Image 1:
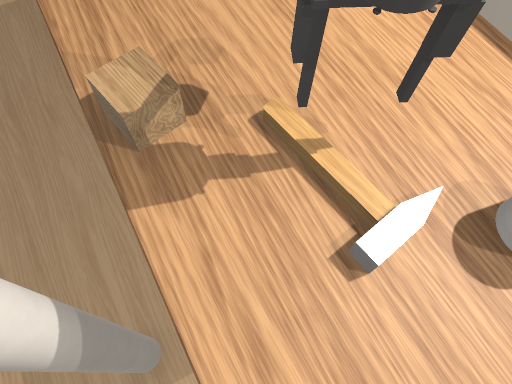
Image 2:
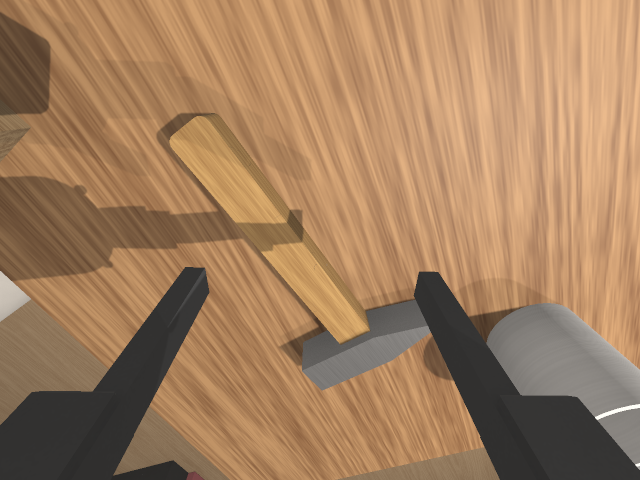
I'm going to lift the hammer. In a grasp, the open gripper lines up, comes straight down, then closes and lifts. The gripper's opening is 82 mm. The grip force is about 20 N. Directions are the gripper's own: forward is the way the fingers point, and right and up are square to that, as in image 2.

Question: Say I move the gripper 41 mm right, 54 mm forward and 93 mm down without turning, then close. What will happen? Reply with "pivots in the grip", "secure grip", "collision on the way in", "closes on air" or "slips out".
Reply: secure grip
